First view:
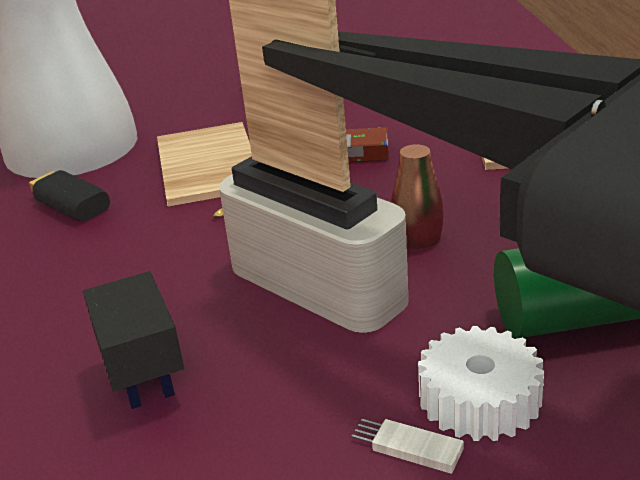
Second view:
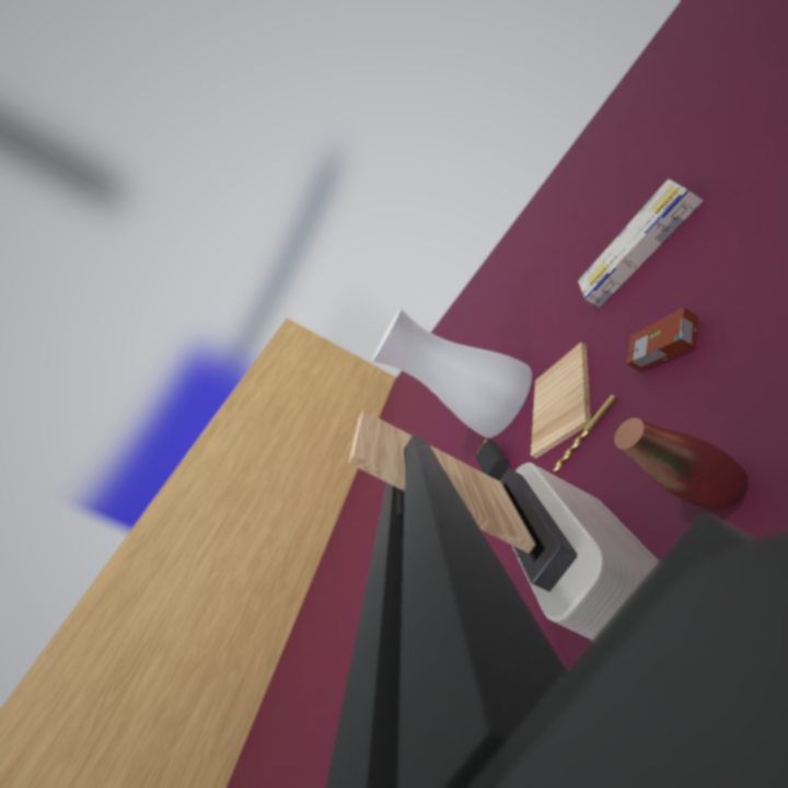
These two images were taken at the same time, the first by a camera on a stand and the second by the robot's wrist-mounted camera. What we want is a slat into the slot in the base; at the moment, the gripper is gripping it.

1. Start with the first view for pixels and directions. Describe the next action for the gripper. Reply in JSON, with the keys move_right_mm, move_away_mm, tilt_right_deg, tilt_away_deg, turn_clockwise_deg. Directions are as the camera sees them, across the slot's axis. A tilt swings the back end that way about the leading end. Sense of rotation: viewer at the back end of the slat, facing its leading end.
{"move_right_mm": 0.3, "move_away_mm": -0.5, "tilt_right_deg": 0, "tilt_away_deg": 0, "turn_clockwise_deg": 0}

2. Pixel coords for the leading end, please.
(299, 173)

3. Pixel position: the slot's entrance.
(301, 178)

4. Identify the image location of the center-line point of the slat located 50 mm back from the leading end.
(285, 47)

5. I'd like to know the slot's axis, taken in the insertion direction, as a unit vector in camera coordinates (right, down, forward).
[0.09, 0.84, 0.53]

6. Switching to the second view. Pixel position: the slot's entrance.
(517, 516)

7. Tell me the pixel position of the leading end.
(512, 513)

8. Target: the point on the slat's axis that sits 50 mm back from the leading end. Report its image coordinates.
(408, 459)

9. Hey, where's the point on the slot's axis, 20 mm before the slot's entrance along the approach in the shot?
(477, 495)

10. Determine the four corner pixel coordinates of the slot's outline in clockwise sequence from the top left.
(505, 482), (543, 548), (534, 560), (498, 492)

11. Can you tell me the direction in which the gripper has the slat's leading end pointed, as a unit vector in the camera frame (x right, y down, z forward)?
[0.88, 0.47, 0.13]

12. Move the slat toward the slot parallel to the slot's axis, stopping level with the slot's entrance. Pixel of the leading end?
(517, 515)

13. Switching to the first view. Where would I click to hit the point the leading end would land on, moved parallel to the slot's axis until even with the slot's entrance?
(300, 178)

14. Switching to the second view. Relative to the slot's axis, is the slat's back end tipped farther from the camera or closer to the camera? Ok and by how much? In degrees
0 deg
